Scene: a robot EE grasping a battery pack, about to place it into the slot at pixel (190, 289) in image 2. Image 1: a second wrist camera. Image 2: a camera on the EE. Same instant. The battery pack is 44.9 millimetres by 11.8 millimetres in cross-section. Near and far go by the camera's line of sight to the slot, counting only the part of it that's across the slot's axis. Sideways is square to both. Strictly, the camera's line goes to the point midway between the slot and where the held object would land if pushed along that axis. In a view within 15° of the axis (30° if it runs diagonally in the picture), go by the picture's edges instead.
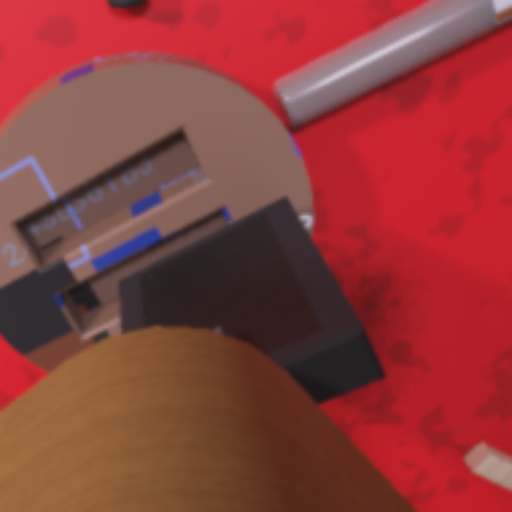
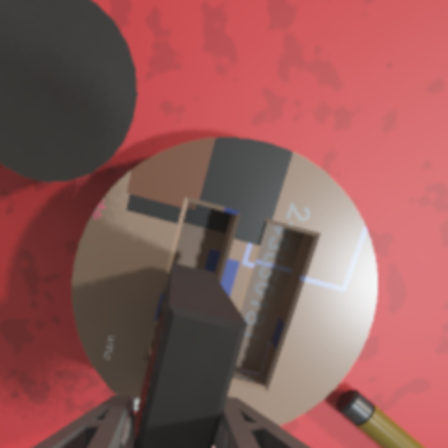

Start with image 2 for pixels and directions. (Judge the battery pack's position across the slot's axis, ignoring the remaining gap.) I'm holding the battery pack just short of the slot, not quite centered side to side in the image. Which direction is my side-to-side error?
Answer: Leftward.

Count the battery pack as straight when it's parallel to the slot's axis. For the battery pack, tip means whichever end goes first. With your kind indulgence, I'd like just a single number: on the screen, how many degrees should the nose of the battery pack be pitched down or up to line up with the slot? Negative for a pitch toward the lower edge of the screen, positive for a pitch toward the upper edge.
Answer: +2.6°

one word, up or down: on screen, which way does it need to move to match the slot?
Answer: up

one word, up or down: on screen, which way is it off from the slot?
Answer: down

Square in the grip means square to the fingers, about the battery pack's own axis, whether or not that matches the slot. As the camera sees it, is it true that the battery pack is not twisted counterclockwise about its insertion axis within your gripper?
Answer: Yes

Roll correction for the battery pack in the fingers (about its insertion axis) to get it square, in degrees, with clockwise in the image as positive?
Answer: -13.0°
